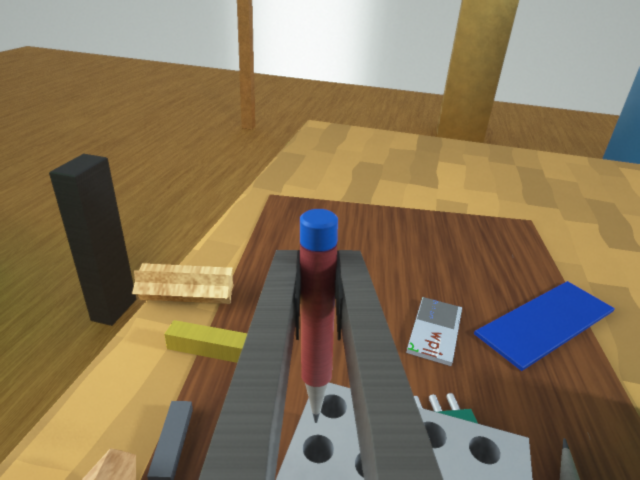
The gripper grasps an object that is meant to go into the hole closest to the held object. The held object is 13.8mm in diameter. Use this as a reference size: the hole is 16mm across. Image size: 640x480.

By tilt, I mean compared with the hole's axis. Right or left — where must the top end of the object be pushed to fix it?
It must be pushed to the right.
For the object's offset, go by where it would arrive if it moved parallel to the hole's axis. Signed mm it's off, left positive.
2.2 mm
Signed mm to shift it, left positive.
-2.2 mm
